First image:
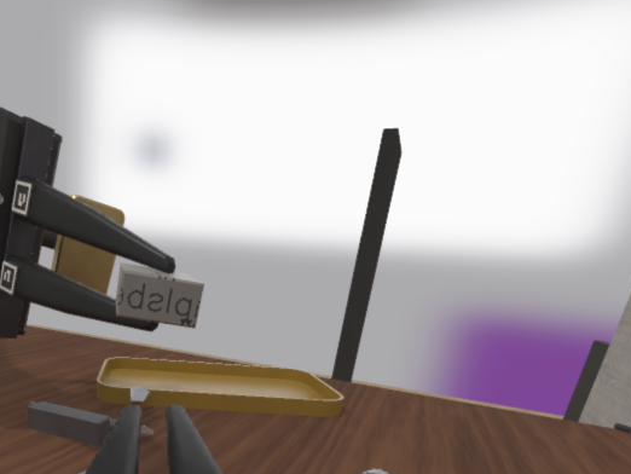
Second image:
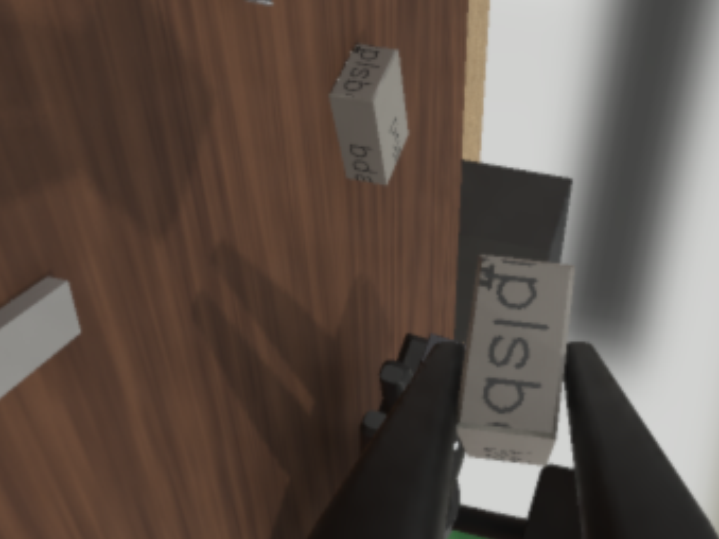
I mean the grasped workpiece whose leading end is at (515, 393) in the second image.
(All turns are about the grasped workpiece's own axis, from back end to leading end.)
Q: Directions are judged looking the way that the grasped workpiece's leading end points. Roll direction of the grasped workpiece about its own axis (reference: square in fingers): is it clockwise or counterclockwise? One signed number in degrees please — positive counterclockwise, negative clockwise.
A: -6.9

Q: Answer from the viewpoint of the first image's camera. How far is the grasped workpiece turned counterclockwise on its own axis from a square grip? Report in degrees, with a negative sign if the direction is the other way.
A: 6.9
